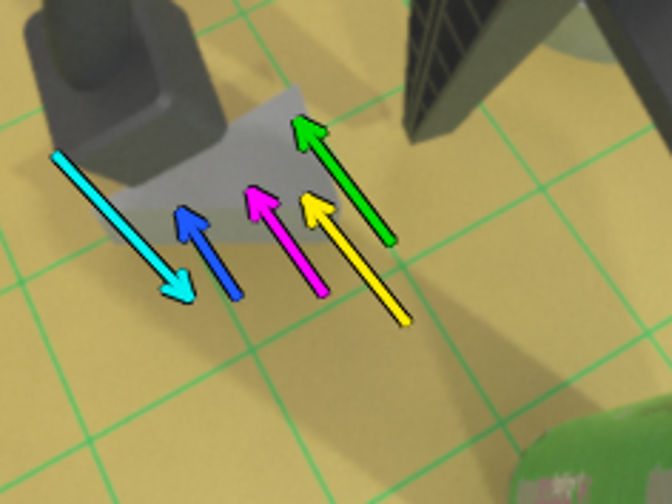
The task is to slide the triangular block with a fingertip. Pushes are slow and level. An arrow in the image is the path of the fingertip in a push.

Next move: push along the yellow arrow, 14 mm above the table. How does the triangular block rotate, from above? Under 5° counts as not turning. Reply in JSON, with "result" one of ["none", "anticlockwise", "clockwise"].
{"result": "anticlockwise"}
